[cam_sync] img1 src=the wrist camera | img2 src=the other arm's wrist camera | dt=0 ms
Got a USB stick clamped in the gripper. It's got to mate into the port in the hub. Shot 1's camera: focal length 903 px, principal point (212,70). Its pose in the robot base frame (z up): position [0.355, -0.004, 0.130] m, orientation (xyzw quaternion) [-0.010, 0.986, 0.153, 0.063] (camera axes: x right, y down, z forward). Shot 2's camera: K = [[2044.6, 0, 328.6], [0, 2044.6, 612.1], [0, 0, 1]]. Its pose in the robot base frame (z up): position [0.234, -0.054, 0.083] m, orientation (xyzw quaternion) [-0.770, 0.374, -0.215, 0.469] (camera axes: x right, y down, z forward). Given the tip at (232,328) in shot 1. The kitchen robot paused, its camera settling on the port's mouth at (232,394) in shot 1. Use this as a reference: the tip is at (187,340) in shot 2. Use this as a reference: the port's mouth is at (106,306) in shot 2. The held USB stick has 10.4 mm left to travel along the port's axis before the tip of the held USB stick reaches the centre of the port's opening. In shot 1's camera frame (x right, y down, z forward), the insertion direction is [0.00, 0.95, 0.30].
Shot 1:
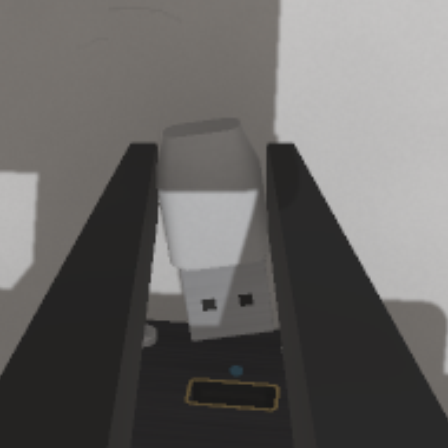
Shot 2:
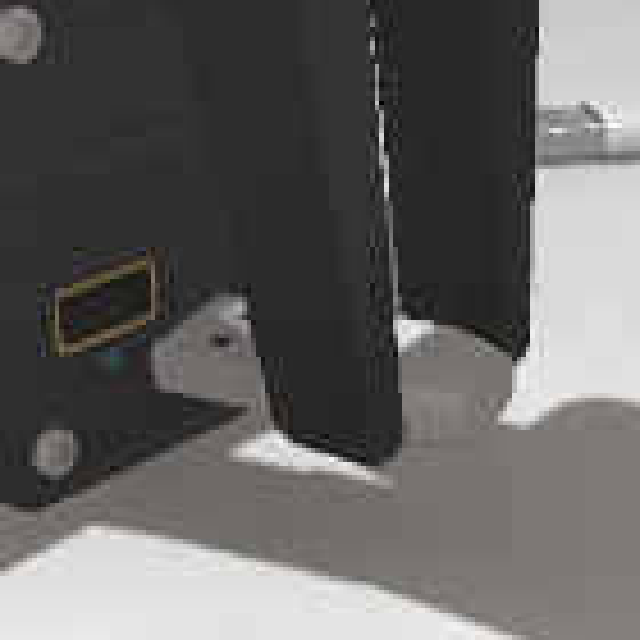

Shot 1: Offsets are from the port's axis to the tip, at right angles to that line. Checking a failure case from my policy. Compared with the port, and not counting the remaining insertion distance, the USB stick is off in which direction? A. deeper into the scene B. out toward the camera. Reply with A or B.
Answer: A

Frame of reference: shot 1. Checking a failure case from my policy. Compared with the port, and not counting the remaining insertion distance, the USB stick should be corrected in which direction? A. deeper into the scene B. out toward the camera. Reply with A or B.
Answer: B

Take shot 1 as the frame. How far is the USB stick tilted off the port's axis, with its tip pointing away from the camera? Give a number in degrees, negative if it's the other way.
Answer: -1

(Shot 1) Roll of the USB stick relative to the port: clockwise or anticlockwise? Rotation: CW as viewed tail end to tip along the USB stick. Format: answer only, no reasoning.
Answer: Anticlockwise

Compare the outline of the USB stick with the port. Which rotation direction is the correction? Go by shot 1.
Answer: Clockwise

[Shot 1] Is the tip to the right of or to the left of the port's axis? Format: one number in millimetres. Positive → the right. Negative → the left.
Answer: -0.1

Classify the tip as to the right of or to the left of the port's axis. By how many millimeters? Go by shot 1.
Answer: Left, 0.1 mm
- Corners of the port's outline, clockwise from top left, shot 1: (193,380), (276,386), (274,409), (187,402)
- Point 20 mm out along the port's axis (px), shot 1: (233,274)
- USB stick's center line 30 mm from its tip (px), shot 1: (203,137)
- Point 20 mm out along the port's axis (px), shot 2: (264,348)
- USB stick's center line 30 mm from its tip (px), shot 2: (472,396)
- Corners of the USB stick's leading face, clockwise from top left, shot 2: (148,346), (219,292), (224,334), (155,389)
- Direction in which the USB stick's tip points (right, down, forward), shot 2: [-0.86, -0.23, 0.46]
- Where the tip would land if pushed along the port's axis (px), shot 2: (108,318)
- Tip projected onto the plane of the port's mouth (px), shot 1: (232,388)
